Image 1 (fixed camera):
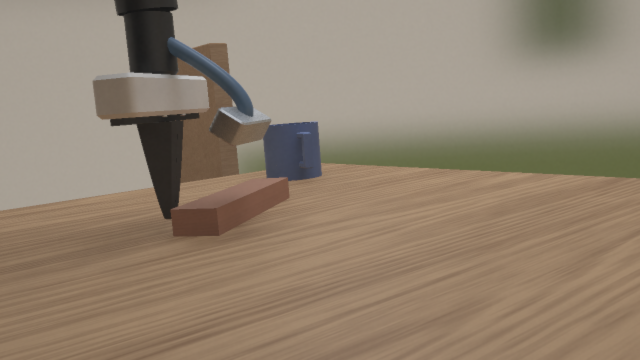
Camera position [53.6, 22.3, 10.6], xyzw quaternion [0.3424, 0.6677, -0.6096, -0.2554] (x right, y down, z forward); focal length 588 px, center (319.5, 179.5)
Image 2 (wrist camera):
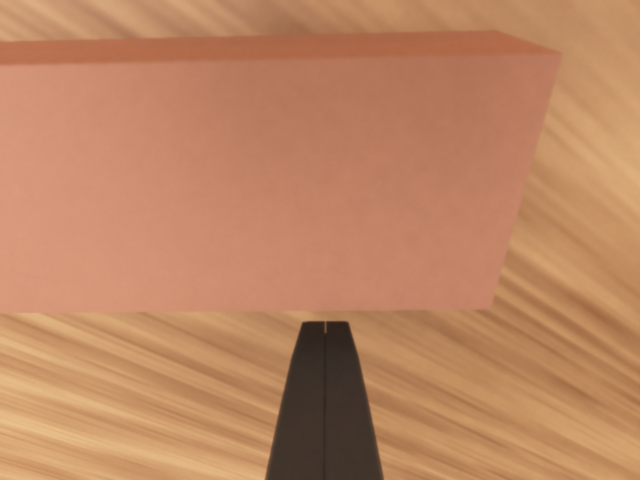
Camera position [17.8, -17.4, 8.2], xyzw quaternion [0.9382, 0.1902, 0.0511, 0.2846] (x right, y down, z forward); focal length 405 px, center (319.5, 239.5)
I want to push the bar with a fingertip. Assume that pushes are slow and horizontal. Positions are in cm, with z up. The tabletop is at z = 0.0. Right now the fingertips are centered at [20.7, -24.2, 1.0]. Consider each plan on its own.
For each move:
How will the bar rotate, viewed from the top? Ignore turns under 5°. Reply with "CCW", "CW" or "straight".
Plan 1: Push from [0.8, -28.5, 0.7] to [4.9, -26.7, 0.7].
straight
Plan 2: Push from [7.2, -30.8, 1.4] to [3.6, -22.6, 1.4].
CW
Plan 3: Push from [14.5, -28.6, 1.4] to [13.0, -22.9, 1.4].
straight
